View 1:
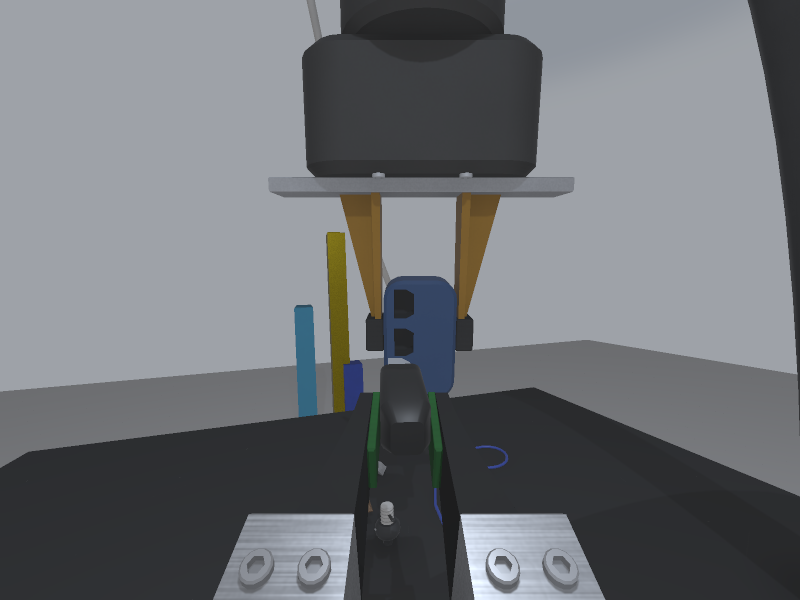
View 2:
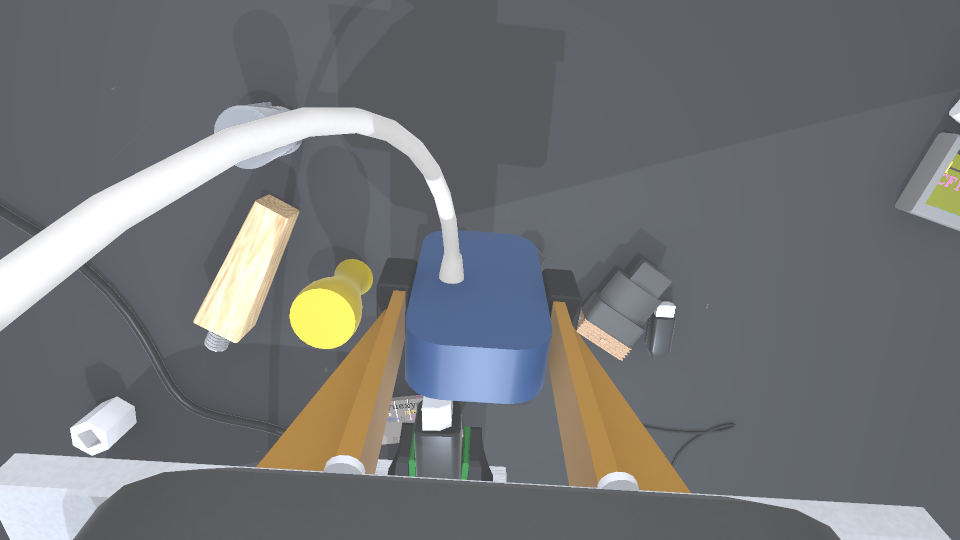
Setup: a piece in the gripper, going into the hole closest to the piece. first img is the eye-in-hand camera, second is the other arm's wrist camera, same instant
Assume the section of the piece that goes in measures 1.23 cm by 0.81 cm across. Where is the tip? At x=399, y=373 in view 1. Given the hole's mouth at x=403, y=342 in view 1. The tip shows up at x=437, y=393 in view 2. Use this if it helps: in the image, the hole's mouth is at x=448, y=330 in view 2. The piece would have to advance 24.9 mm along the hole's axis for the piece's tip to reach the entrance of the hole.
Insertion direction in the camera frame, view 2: [0.07, -0.87, -0.49]
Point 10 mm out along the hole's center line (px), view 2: x=446, y=360
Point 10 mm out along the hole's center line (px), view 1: x=404, y=350
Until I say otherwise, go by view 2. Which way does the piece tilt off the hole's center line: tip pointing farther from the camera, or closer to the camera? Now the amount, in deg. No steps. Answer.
0 deg
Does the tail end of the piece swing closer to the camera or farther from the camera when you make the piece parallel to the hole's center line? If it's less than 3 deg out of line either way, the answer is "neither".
neither
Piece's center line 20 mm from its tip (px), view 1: x=402, y=399
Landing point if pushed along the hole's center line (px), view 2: x=441, y=322
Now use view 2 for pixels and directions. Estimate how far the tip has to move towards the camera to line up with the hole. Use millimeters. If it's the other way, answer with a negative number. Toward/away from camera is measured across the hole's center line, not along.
3.3
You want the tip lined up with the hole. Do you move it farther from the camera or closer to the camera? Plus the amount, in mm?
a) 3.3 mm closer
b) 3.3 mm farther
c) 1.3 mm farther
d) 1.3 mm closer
a
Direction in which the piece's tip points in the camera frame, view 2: [0.02, -0.88, -0.48]
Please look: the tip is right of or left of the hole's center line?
Left
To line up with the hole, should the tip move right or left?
Right
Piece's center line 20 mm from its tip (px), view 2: x=439, y=442
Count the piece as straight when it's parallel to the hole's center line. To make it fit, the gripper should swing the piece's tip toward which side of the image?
Right
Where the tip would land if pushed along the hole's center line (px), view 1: x=399, y=349
